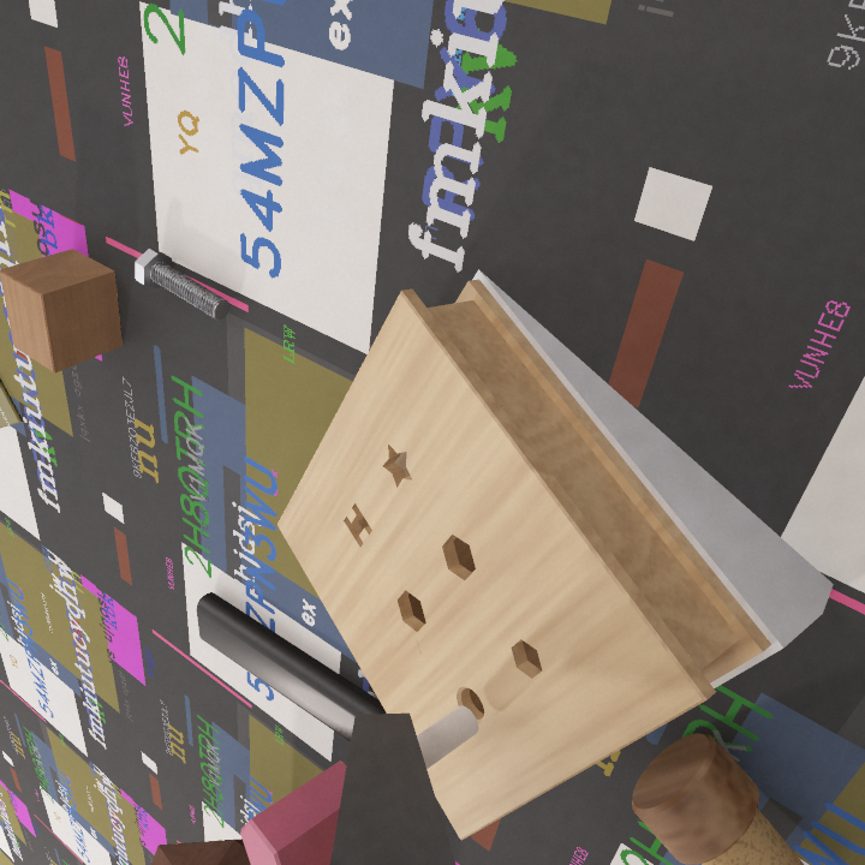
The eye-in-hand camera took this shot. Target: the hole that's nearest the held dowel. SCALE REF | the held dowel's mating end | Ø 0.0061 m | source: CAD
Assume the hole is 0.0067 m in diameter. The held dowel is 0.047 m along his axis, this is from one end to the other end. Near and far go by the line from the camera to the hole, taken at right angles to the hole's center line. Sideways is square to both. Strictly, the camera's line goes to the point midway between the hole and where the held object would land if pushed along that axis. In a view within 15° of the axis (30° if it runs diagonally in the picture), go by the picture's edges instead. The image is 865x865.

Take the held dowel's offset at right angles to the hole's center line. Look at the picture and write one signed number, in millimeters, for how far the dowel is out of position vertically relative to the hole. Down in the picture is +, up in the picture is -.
+2.1 mm
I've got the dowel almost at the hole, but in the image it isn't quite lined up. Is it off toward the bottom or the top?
bottom
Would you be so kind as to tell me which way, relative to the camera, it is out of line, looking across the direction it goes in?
Toward the camera
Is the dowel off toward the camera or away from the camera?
toward the camera
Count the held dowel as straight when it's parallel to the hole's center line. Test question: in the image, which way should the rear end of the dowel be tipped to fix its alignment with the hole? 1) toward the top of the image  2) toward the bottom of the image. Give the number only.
1
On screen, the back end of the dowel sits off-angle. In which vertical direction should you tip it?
Up
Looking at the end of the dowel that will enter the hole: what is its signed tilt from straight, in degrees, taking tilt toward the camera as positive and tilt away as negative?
2°
